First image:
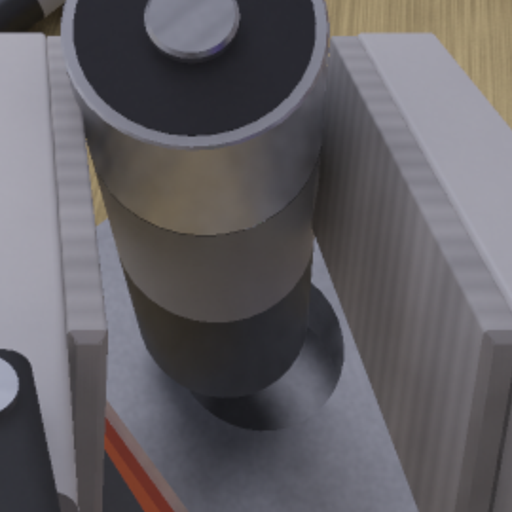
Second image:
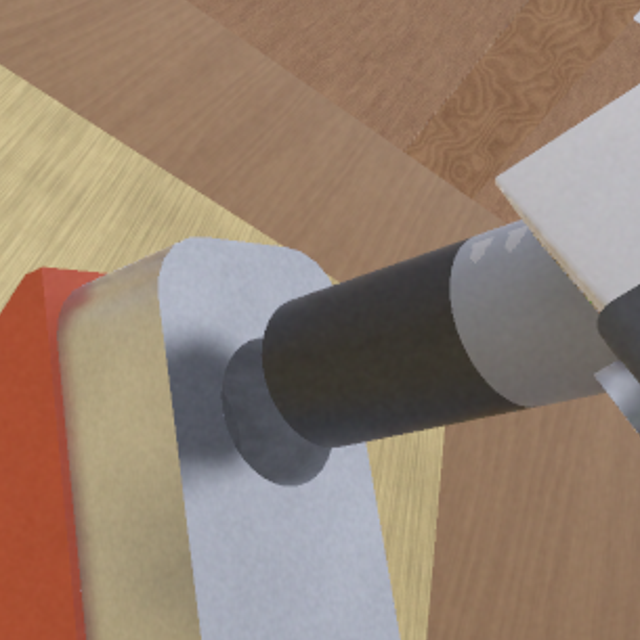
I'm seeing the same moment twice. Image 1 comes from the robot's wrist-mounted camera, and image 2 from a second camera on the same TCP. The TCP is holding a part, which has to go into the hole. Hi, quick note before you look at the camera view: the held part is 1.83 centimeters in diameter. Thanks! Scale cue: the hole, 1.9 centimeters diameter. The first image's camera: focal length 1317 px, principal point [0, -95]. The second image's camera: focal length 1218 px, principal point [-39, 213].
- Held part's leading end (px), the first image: [221, 311]
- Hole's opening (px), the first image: [257, 343]
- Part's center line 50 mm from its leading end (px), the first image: [201, 116]
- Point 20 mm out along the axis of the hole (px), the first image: [256, 287]
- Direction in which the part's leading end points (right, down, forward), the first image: [0.17, 0.55, 0.82]
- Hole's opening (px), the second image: [279, 410]
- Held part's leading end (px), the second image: [316, 372]
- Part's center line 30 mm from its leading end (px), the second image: [537, 311]
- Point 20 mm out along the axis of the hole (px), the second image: [405, 379]
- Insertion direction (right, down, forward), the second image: [-0.50, 0.31, 0.81]
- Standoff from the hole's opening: 9.5 mm
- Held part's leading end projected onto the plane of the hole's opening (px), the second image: [261, 387]
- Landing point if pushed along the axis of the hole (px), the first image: [224, 336]
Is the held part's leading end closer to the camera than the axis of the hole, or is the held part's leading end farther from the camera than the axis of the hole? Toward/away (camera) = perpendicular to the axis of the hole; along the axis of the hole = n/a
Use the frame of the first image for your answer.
Farther
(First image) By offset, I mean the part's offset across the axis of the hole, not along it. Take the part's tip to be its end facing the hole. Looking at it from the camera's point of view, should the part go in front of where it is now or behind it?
front
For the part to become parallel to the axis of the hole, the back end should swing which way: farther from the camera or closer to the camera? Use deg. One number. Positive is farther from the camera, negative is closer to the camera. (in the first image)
0
